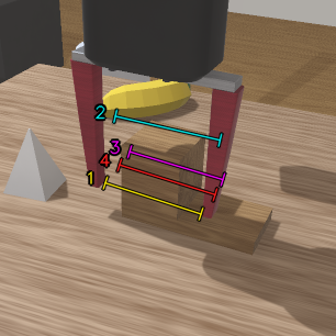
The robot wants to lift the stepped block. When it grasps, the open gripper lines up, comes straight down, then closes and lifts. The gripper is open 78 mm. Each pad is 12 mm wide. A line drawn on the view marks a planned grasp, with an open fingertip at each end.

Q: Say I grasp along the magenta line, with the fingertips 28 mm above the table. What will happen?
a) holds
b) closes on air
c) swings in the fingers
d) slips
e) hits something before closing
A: a
